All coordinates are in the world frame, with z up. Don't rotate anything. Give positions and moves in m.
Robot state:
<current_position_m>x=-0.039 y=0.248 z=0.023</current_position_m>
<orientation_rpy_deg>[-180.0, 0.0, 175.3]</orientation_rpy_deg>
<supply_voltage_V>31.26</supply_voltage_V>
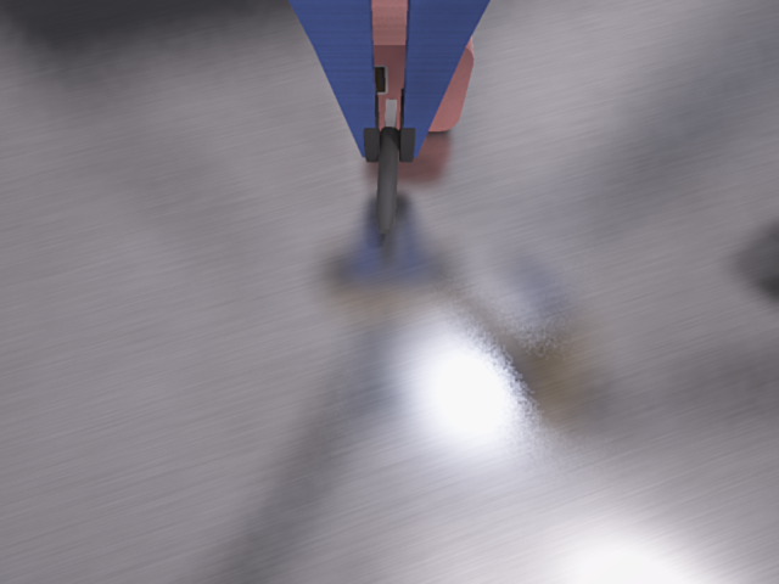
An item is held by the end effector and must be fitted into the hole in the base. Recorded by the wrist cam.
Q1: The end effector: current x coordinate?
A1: -0.039 m
